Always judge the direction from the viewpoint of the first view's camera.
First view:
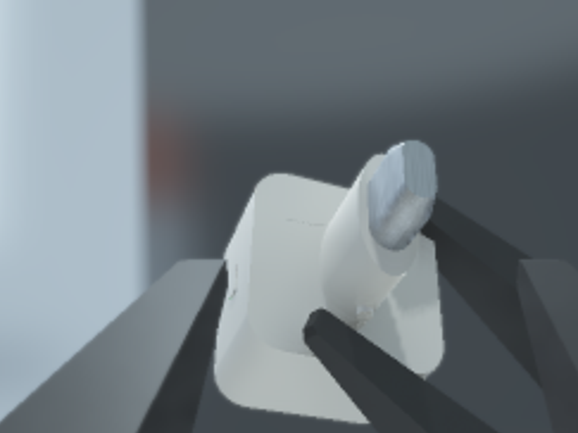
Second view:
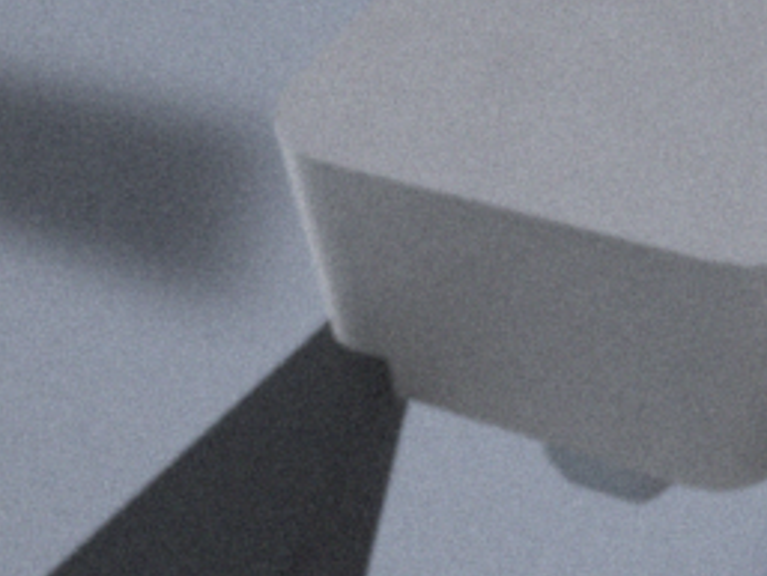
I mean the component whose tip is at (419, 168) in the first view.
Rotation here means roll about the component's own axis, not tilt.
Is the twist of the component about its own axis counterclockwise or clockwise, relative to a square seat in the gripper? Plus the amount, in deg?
21° counterclockwise
